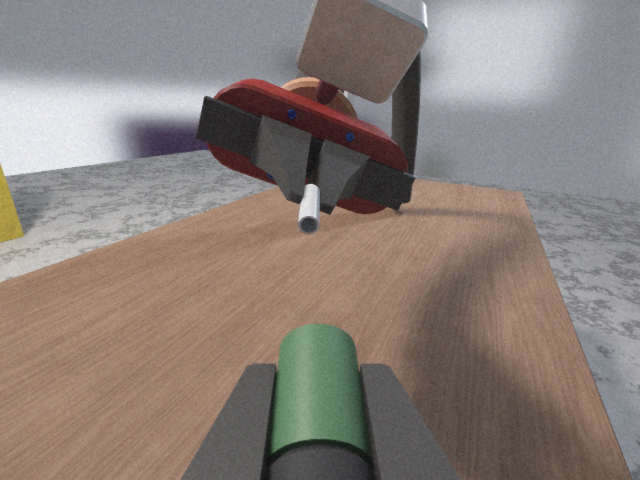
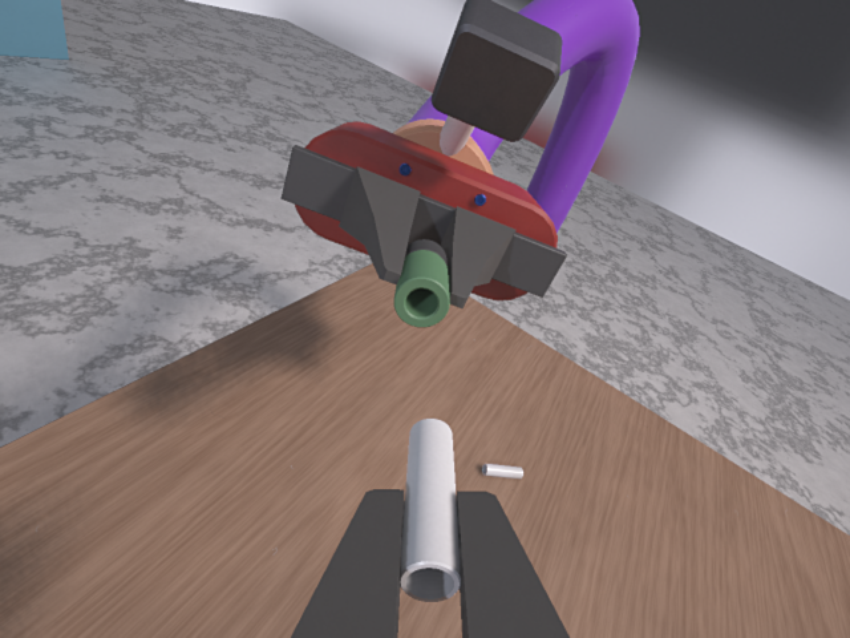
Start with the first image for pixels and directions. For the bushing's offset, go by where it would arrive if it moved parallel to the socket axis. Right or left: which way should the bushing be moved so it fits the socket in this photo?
right

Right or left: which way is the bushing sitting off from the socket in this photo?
left

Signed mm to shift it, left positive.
-2.5 mm

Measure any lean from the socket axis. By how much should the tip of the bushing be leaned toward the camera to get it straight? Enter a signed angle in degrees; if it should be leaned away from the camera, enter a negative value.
3°

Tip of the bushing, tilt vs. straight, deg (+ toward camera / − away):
-3°

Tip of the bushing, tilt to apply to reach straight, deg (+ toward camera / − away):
3°

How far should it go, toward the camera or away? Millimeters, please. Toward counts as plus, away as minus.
-1.7 mm

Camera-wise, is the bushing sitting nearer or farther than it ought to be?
nearer
